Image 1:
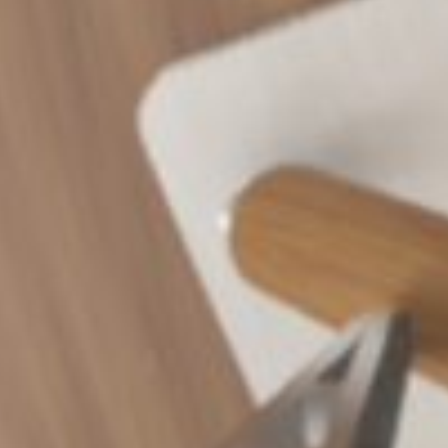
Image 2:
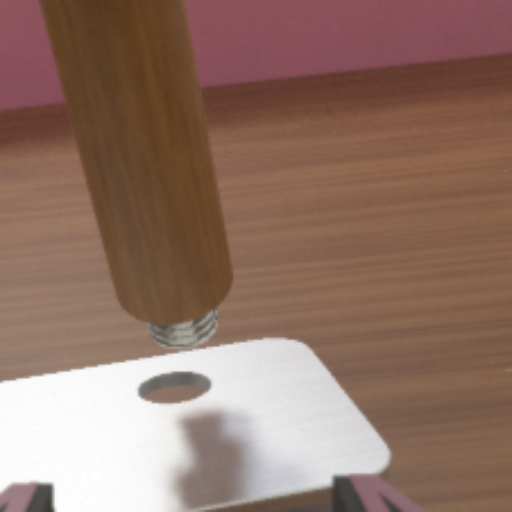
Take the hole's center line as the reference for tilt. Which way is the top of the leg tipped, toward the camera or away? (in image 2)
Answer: toward
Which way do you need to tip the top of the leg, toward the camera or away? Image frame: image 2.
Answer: away
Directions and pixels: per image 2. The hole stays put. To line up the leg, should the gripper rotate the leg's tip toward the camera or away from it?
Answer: Rotate the tip 26° toward the camera.
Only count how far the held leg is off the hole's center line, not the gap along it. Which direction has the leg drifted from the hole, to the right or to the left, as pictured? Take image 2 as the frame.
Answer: It has drifted to the right.
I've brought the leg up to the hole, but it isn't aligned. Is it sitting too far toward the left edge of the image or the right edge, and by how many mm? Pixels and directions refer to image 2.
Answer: The right edge, 3.6 mm
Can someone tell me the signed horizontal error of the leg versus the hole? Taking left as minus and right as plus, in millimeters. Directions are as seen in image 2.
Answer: +3.6 mm
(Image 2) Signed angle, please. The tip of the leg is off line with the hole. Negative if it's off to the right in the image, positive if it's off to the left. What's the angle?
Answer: -4°
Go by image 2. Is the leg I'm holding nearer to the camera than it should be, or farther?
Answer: It's farther than it should be.
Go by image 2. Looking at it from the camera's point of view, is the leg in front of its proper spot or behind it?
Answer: behind
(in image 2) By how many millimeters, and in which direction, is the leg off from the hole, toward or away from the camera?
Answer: 2.3 mm away from the camera
